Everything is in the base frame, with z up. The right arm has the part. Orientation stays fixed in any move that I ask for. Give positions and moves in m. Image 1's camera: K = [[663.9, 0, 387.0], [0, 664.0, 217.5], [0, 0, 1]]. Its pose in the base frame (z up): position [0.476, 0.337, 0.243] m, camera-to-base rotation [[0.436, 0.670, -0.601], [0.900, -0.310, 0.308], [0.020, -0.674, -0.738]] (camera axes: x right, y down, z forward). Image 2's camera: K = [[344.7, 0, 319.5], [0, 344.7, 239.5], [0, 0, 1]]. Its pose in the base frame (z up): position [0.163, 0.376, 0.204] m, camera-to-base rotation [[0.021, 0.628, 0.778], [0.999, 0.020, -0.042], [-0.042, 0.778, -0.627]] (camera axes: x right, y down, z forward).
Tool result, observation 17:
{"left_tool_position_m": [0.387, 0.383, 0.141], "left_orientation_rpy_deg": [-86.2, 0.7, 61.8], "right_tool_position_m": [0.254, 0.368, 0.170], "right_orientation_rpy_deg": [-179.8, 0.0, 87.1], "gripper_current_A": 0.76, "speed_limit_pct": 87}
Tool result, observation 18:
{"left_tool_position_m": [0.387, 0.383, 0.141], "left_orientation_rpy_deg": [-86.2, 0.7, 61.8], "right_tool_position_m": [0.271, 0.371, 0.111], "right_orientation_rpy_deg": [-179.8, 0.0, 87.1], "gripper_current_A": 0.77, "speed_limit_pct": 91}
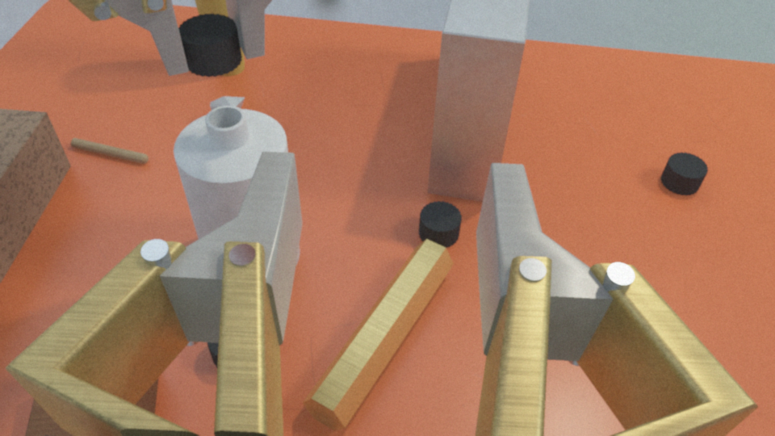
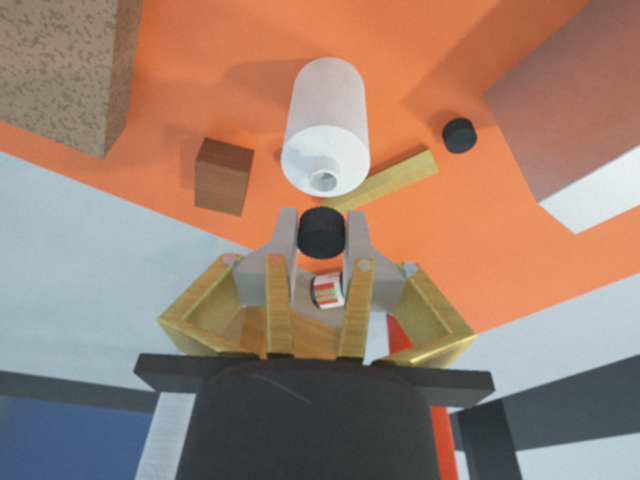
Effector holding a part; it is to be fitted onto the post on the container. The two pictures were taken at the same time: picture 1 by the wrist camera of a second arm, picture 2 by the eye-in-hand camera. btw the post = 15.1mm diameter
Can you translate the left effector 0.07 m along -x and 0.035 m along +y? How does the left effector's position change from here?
[-0.070, 0.035, 0.000]
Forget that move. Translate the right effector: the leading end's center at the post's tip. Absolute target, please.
[0.271, 0.371, 0.086]
